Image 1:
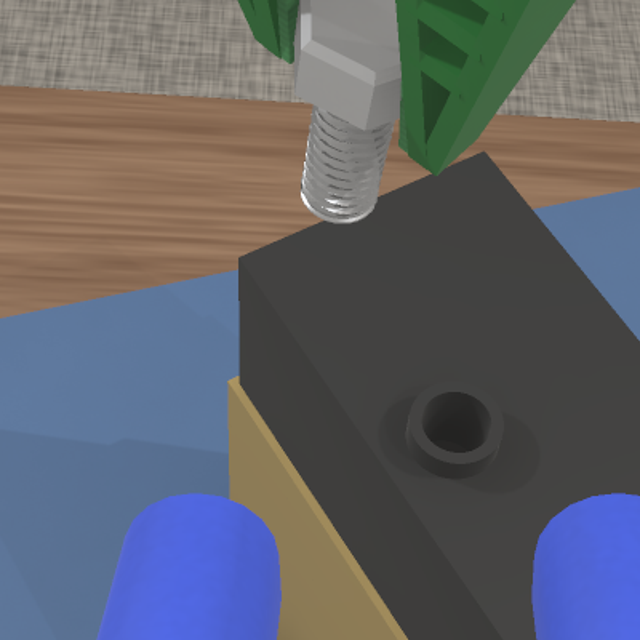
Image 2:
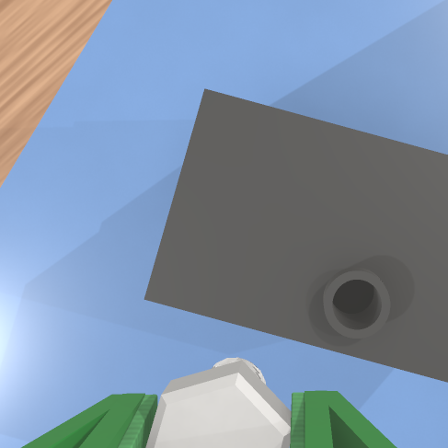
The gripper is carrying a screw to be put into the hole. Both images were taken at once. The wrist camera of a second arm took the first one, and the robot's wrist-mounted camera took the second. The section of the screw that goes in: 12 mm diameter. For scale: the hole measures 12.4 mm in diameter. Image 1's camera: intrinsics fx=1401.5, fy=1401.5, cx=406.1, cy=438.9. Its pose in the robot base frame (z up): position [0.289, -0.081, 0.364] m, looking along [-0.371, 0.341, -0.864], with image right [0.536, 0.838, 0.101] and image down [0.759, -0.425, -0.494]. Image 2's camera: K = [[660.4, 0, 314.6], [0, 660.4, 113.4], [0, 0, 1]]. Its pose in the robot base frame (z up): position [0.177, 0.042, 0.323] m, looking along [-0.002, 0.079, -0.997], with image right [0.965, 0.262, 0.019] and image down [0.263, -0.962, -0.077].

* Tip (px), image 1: (337, 195)
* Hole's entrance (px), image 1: (456, 421)
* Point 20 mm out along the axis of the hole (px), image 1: (472, 360)
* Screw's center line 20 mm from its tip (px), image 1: (356, 100)
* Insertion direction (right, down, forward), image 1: [-0.10, 0.49, 0.86]
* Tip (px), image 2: (234, 389)
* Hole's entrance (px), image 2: (357, 304)
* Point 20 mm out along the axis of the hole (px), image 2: (364, 323)
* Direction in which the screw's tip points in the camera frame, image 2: [-0.05, 0.15, 0.99]
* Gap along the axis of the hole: 43.6 mm
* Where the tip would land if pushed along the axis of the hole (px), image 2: (252, 330)
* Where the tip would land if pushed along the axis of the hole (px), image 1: (323, 352)
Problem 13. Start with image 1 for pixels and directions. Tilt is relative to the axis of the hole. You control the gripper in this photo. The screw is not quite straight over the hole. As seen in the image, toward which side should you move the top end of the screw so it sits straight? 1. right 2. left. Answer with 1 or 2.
2
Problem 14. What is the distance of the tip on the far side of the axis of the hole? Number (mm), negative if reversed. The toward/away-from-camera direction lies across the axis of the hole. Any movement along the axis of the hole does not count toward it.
+9.6
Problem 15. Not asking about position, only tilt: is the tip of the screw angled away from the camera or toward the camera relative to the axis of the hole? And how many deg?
3 degrees toward
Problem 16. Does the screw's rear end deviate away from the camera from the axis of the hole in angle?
Yes
